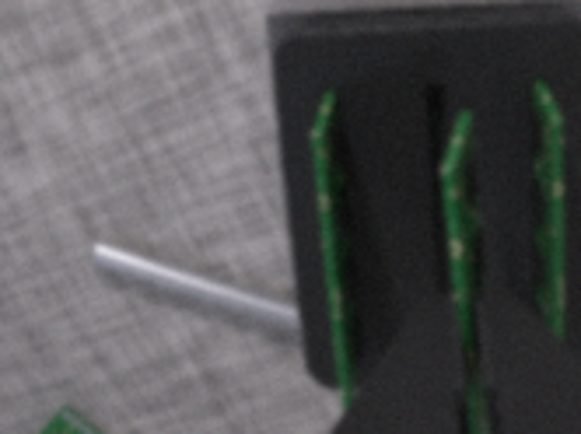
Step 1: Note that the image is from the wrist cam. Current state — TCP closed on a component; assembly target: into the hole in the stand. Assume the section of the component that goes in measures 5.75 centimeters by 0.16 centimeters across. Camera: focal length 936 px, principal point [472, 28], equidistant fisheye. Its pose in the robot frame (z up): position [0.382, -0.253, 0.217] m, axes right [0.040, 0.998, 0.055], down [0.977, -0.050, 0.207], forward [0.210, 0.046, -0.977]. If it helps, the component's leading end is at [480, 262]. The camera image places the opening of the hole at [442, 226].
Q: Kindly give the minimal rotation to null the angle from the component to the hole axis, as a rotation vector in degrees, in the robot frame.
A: [-8, 2, 0]
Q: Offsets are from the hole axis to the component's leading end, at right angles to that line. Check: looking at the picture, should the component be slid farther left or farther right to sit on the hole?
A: Farther left
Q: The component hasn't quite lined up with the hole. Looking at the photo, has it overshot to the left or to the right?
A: It has overshot to the right.
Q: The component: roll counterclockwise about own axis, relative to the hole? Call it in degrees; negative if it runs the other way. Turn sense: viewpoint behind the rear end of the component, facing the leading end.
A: 3
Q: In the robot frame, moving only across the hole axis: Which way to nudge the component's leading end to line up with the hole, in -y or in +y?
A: -y
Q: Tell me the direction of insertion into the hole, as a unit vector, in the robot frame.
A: [0.00, 0.00, -1.00]
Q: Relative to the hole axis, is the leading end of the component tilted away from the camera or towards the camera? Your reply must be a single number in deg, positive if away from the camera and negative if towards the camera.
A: 2
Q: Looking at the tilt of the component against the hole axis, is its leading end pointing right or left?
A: Right
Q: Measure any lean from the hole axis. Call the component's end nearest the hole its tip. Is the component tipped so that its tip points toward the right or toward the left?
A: Its tip points toward the right.
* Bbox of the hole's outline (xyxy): [425, 83, 457, 352]
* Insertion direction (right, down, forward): [-0.06, -0.21, 0.98]
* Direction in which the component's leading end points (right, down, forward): [0.08, -0.19, 0.98]
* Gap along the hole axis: 18.4 mm
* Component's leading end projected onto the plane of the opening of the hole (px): [474, 222]
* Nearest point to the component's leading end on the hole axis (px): [444, 267]
